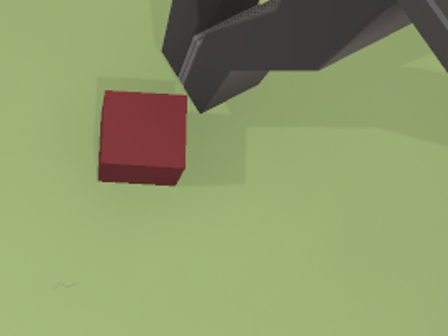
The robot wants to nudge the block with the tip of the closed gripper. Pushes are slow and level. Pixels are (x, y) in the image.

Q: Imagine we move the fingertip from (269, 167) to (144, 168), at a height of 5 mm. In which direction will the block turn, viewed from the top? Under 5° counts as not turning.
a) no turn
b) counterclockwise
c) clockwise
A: c
